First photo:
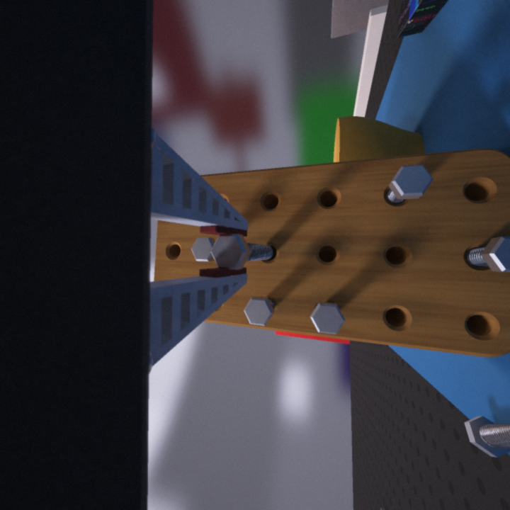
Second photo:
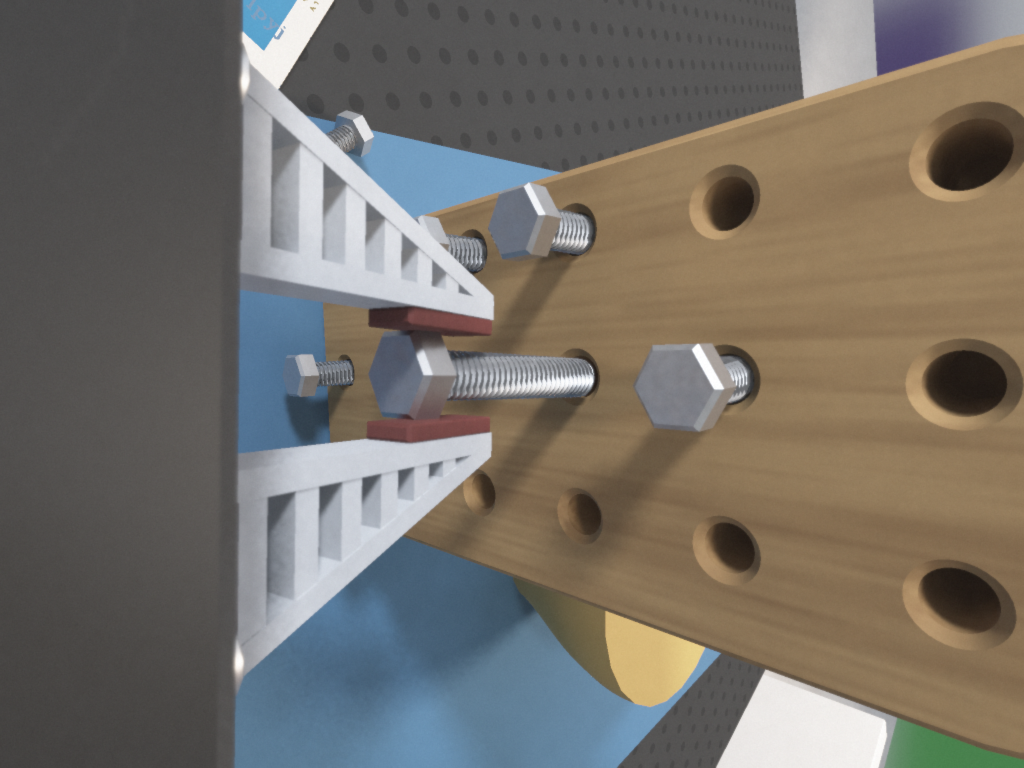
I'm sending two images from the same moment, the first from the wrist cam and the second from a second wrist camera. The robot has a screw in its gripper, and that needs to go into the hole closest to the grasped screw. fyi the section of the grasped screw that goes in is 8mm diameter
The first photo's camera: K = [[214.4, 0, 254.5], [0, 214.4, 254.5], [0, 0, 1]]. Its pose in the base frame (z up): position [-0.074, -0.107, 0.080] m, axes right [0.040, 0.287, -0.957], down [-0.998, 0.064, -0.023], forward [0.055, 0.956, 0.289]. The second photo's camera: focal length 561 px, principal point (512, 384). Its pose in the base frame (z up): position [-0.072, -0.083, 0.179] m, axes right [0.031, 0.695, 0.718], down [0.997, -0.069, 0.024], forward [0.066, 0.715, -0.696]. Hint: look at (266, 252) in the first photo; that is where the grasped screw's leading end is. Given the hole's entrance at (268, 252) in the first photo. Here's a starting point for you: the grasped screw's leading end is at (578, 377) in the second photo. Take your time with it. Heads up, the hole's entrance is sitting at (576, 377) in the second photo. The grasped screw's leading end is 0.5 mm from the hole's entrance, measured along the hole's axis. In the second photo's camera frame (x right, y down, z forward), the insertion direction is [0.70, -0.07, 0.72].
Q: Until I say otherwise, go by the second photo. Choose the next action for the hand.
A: Tilt the screw's rear end 4 deg down in the image and 4 deg farther from the camera, pivoting on its tip. Shift the screw 1 mm farther from the camera. Then guide it straight in.
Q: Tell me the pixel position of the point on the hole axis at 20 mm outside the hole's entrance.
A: (508, 383)
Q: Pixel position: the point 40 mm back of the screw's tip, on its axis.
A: (429, 375)
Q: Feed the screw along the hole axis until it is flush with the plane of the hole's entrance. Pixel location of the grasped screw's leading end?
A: (580, 377)
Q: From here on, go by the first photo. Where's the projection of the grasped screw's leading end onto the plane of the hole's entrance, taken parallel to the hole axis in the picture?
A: (266, 252)
